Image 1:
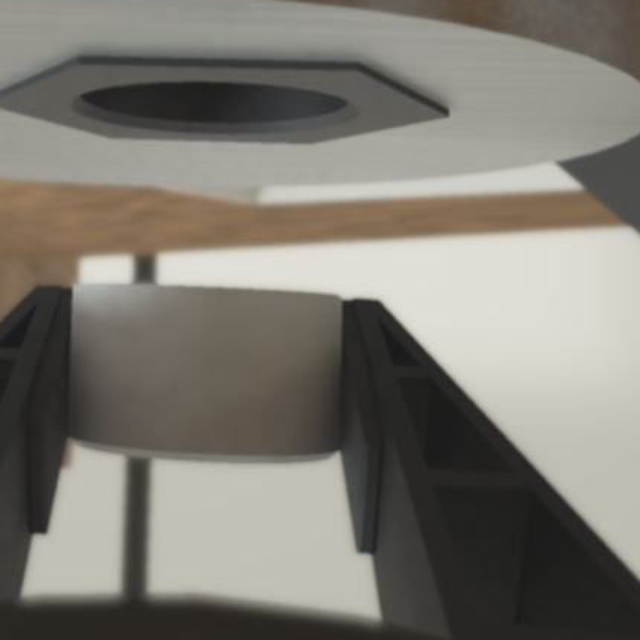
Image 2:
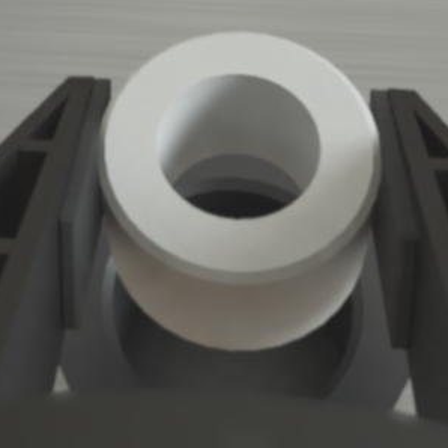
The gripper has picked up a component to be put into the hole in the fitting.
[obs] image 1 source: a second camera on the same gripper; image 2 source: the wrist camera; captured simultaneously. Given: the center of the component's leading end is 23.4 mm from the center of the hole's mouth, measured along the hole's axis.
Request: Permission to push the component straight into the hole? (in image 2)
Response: Yes. It's lined up and straight, so push it straight in.
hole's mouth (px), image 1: [212, 110]
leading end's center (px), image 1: [205, 290]
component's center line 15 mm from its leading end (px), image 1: [202, 411]
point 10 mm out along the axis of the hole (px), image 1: [211, 186]
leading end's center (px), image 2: [236, 220]
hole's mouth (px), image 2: [231, 295]
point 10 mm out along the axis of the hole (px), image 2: [232, 264]
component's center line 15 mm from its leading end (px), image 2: [237, 162]
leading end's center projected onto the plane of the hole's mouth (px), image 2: [234, 296]
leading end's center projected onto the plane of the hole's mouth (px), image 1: [209, 110]
